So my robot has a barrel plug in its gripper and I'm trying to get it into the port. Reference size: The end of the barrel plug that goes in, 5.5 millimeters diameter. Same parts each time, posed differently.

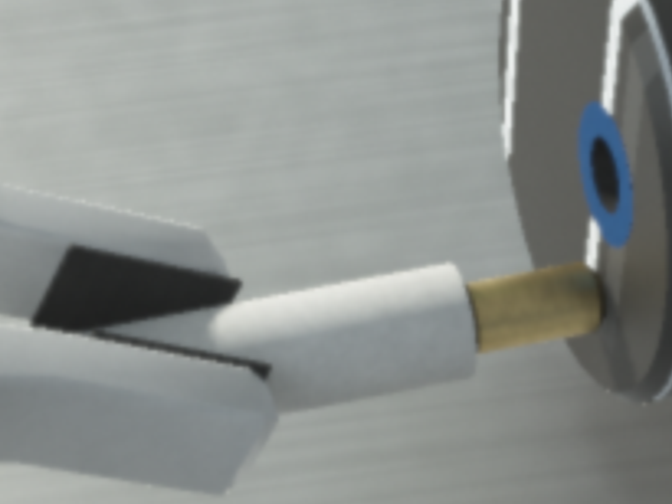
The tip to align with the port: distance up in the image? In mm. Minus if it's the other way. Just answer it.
+9
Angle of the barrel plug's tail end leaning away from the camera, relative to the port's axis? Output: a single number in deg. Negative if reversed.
+1
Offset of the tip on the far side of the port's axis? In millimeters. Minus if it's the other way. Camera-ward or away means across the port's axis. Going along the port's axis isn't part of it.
+6
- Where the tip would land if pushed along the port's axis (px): [600, 294]
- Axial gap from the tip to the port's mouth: 0 mm

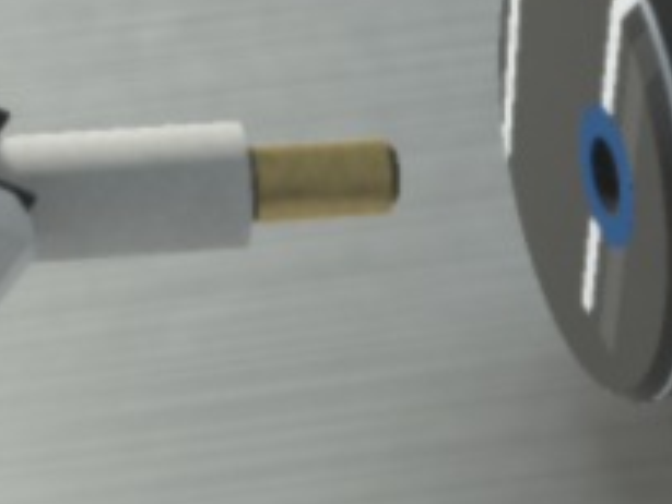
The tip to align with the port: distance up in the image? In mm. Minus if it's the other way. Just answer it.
-3
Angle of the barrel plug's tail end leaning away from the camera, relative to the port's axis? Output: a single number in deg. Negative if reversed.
+1
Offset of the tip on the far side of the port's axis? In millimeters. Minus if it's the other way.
-2
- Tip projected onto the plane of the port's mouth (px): [608, 133]
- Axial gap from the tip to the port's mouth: 16 mm

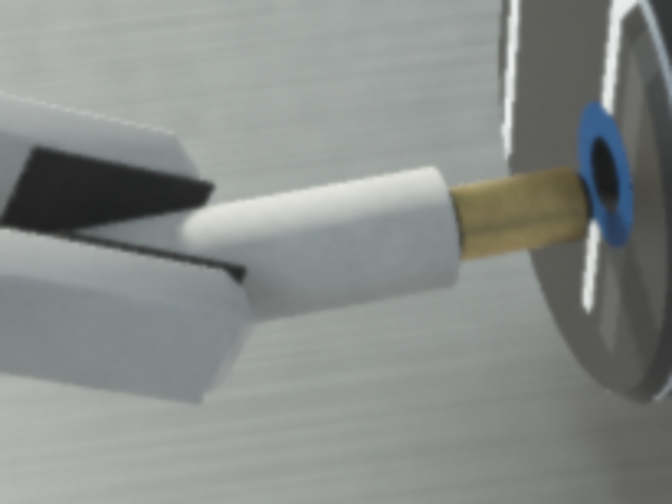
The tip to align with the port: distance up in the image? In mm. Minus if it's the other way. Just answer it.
+2
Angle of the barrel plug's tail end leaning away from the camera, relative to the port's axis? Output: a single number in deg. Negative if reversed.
-1
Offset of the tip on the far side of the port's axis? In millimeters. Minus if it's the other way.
+1
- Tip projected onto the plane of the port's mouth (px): [605, 197]
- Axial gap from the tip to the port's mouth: 2 mm

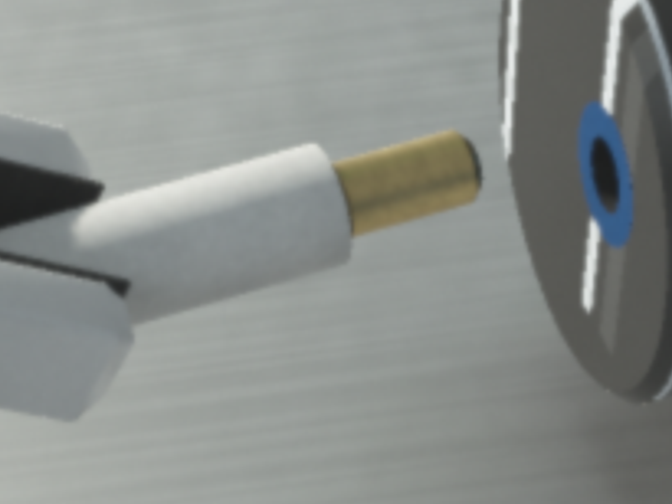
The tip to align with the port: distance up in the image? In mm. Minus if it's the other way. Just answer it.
-3
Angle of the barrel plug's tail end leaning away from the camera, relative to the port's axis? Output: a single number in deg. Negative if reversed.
-4
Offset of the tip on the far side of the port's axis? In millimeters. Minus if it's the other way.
-2
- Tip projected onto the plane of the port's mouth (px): [609, 137]
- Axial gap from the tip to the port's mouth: 10 mm

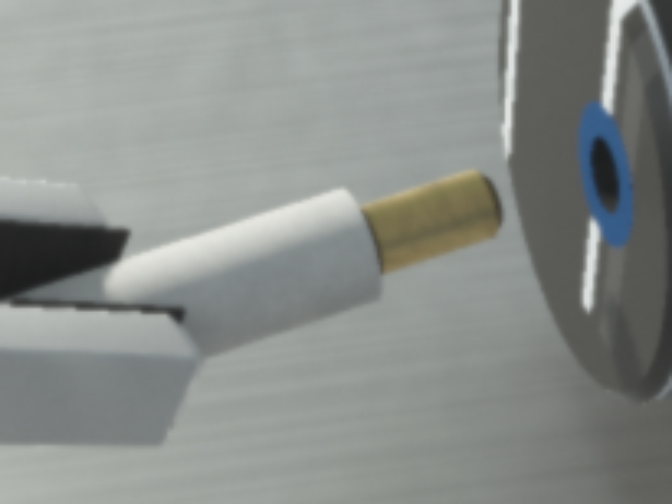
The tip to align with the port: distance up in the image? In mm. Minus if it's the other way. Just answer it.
0
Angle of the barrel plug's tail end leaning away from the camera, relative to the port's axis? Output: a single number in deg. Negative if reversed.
-2
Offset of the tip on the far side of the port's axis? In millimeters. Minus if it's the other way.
+7
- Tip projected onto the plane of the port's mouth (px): [575, 184]
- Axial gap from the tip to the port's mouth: 7 mm

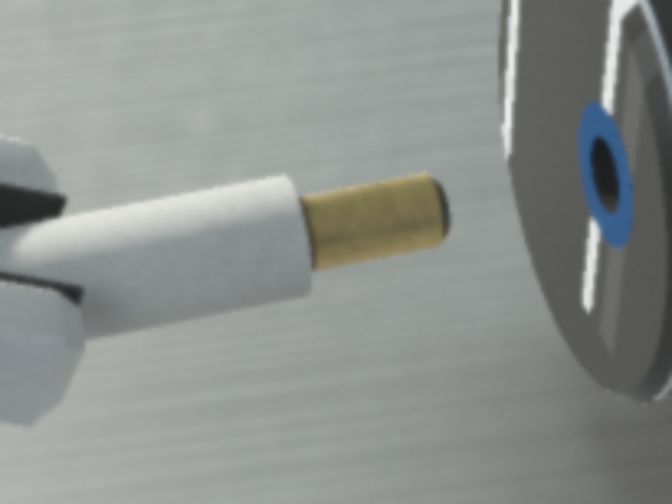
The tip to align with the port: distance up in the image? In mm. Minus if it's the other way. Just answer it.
0
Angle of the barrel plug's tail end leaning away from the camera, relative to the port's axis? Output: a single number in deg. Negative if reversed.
0
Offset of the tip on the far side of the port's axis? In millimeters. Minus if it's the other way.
0
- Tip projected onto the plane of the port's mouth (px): [605, 176]
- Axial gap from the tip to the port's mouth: 12 mm

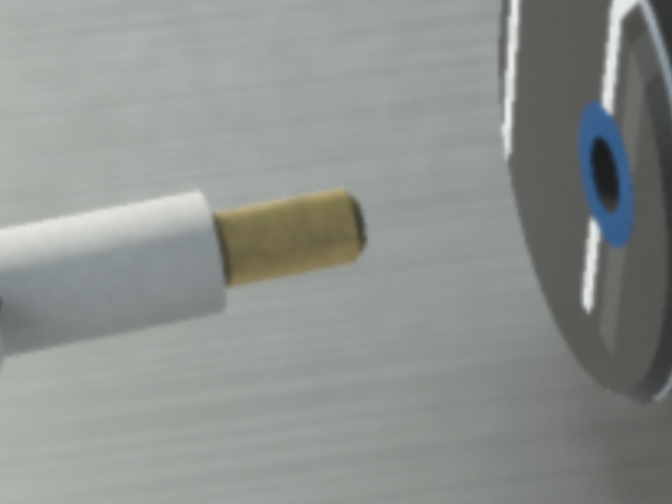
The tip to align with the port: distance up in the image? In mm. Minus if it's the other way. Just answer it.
0
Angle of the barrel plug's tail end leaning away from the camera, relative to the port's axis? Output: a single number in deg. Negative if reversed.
0
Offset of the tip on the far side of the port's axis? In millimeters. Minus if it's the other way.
0
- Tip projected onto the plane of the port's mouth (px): [605, 175]
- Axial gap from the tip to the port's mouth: 19 mm

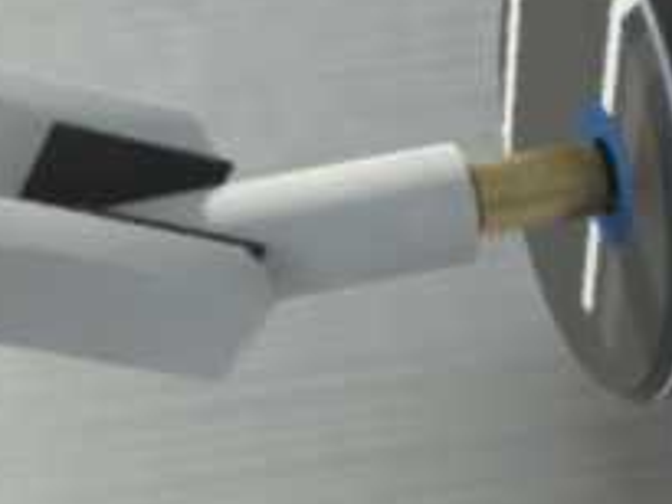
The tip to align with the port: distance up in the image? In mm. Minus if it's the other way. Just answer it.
0
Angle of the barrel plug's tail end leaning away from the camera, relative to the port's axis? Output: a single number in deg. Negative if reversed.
0
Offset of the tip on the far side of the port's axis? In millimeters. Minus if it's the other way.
0
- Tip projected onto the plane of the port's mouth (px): [605, 175]
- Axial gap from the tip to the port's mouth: 0 mm
